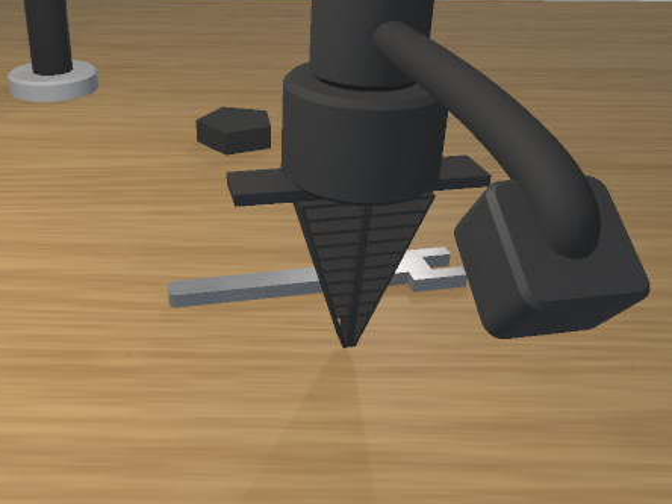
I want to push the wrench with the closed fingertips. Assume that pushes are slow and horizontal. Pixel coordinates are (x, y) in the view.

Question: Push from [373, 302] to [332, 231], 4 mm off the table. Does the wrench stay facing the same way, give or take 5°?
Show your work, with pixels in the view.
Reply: In the view, it goes mostly up.
The center of mass is at [330, 278].
The push's line passes right of the center of mass.
Pushing up, right of the center of mass, turns it counterclockwise.
Answer: No.
